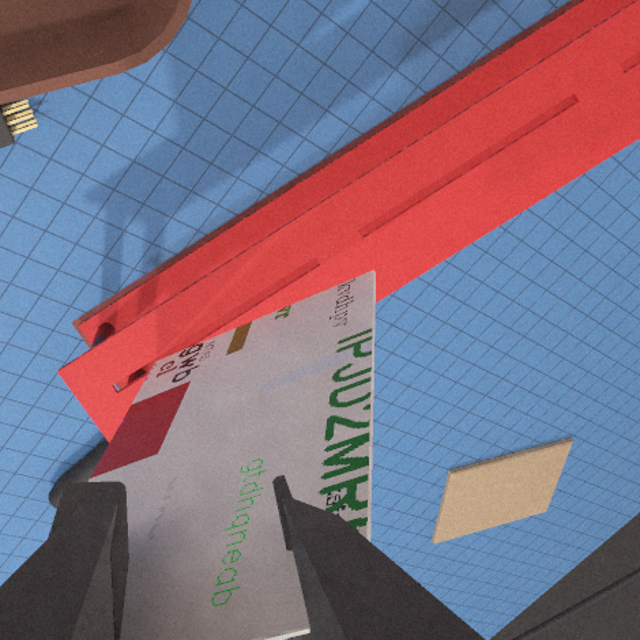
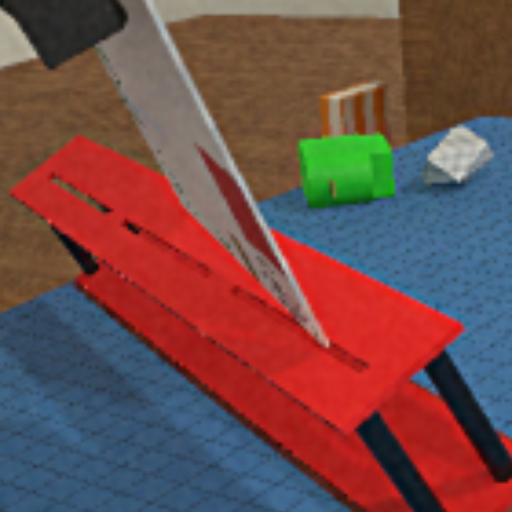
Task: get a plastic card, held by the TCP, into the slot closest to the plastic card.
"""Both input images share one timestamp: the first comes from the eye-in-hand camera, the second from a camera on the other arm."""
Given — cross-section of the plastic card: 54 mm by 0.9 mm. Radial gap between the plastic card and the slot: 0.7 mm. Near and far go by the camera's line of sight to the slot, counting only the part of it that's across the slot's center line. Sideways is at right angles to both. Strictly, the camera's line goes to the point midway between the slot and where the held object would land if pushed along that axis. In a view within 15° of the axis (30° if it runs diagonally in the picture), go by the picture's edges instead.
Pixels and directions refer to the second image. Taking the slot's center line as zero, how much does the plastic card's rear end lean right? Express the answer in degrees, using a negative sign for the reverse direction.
4
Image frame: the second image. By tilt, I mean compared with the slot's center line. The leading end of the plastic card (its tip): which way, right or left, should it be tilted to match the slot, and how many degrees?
Right, 4°
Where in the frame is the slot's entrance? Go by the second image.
(292, 324)
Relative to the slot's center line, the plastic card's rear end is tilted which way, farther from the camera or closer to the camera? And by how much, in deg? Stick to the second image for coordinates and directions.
17° closer
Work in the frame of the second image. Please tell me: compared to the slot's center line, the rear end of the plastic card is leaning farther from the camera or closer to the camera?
closer
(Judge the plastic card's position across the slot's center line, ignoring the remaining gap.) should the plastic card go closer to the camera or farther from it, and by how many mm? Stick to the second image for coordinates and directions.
closer to the camera, 10.1 mm
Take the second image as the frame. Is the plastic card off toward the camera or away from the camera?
away from the camera
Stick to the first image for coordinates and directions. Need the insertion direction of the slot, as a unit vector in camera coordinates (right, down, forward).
[-0.03, -0.18, 0.98]
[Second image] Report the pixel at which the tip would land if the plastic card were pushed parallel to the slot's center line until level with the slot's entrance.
(274, 305)
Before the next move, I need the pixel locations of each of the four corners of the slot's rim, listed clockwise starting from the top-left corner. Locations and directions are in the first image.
(112, 385), (314, 257), (320, 265), (117, 393)
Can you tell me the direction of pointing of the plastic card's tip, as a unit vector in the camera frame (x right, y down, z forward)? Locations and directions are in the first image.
[0.22, -0.34, 0.92]
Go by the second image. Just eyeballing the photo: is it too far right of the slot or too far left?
It's too far left.
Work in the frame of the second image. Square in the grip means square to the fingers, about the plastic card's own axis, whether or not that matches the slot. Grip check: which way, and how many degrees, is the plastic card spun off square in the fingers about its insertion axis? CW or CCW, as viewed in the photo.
CCW 29°
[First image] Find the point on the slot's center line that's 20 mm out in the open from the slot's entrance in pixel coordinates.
(219, 356)
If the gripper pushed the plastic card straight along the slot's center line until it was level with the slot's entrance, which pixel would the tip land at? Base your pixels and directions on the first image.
(255, 308)
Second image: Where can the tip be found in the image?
(251, 270)
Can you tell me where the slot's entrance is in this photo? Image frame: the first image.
(215, 326)
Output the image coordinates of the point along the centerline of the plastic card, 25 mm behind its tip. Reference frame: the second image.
(199, 177)
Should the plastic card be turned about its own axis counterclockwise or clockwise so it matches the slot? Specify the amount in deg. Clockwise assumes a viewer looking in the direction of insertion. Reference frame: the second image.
4° counterclockwise
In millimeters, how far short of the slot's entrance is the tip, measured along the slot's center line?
8.8 mm
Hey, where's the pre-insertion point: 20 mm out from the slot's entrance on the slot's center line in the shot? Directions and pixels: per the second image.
(235, 242)
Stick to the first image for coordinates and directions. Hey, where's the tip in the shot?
(259, 319)
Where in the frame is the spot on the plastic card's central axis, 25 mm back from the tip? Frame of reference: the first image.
(238, 380)
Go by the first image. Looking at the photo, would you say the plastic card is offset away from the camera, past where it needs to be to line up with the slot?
No
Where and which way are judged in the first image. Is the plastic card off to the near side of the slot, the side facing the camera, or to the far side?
near
